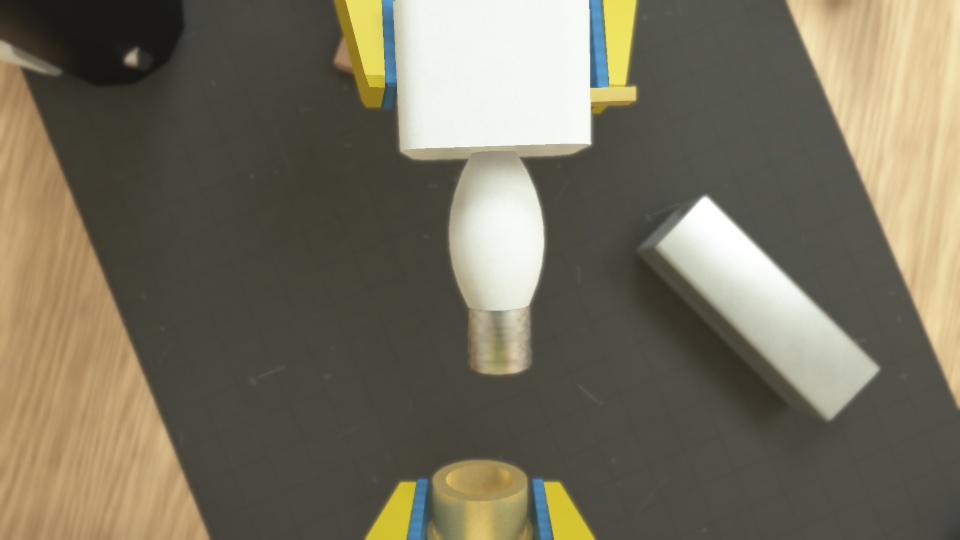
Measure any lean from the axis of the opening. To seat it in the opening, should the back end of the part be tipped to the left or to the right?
right
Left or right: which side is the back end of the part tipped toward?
Left
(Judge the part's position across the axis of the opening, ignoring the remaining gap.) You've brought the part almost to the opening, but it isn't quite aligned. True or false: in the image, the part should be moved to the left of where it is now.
True
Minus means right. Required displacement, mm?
4.0 mm
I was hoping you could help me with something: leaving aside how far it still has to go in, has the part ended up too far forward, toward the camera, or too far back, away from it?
back
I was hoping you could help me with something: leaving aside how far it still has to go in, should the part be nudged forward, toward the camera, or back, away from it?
forward
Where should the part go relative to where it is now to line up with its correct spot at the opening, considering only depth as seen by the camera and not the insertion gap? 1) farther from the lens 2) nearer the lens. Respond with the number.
2
